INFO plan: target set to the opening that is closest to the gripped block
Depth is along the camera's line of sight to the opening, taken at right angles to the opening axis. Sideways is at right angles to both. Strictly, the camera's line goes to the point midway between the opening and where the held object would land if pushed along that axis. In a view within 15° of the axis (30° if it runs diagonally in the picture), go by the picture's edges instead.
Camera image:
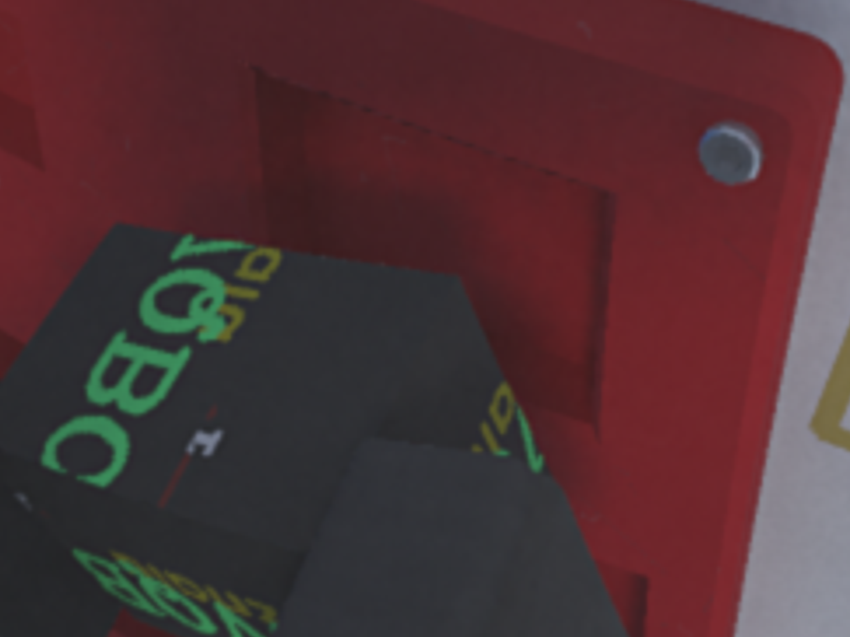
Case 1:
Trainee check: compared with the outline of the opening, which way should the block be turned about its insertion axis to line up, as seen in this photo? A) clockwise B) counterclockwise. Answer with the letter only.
A
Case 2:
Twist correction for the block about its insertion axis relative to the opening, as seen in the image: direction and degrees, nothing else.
clockwise 14°
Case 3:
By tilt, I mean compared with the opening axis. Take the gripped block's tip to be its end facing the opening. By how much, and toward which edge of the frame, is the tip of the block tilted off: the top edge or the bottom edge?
9° toward the top edge
